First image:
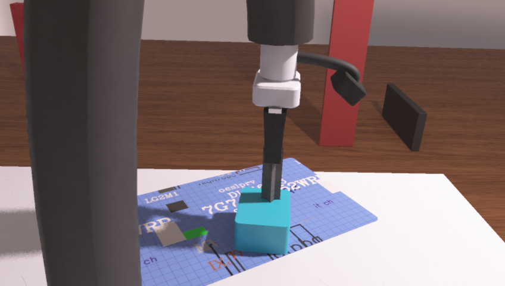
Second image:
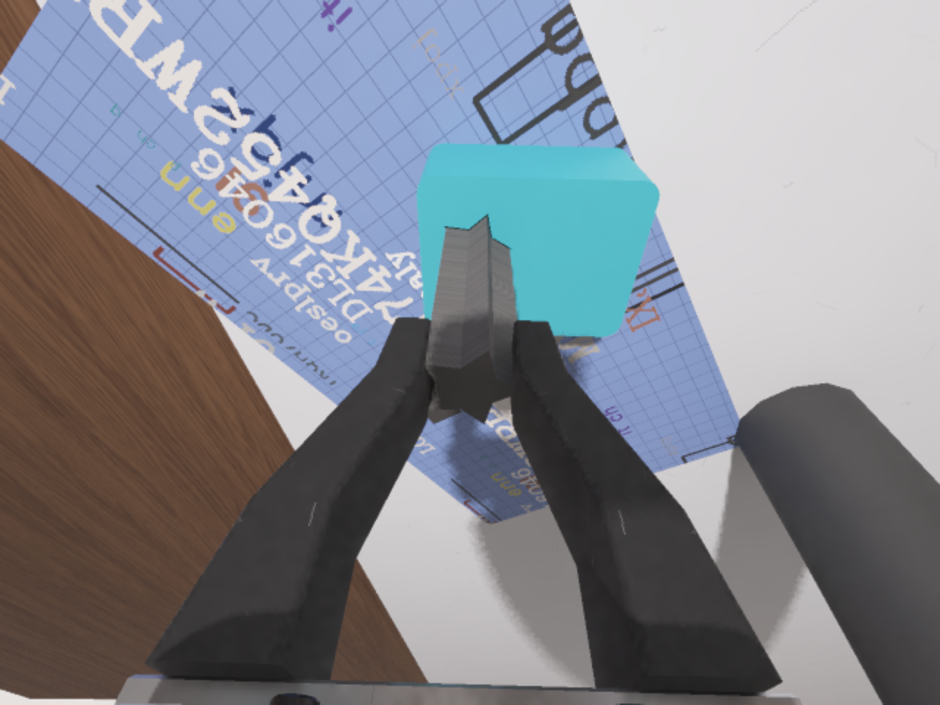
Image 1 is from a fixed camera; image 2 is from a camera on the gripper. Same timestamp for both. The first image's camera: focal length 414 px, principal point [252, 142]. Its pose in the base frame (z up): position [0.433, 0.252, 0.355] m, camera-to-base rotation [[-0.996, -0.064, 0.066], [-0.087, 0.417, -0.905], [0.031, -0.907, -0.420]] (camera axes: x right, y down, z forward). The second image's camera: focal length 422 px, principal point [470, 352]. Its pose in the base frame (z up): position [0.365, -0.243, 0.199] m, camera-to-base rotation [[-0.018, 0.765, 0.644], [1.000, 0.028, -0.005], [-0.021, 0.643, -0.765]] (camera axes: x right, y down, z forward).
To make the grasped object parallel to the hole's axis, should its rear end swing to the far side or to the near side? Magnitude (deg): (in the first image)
0°

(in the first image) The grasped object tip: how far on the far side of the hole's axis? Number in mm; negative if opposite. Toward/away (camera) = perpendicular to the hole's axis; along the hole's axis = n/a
0

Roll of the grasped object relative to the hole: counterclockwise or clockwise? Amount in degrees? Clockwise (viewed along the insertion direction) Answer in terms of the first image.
0°
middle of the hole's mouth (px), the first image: [270, 196]
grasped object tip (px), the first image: [270, 196]
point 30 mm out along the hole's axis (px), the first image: [271, 178]
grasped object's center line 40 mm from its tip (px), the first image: [272, 171]
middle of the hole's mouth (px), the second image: [474, 248]
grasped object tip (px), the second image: [474, 248]
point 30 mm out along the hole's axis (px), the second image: [473, 287]
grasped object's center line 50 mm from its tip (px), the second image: [472, 322]
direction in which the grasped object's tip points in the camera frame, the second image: [0.02, -0.64, 0.77]
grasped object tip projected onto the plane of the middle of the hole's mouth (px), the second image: [474, 248]
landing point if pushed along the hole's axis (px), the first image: [270, 196]

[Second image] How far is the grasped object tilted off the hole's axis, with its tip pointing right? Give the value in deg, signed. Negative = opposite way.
0

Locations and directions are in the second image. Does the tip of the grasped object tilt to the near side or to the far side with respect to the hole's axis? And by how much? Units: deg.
0°
